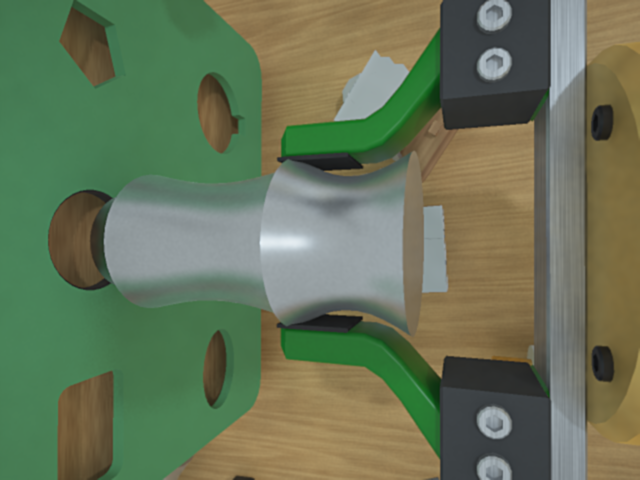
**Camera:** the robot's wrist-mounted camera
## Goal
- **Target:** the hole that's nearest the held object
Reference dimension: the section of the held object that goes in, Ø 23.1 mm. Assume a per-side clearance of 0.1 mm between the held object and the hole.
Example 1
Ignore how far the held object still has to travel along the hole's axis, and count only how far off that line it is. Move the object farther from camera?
No

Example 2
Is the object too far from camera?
Yes

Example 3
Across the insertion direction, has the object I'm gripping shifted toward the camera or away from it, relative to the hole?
It has shifted away from the camera.
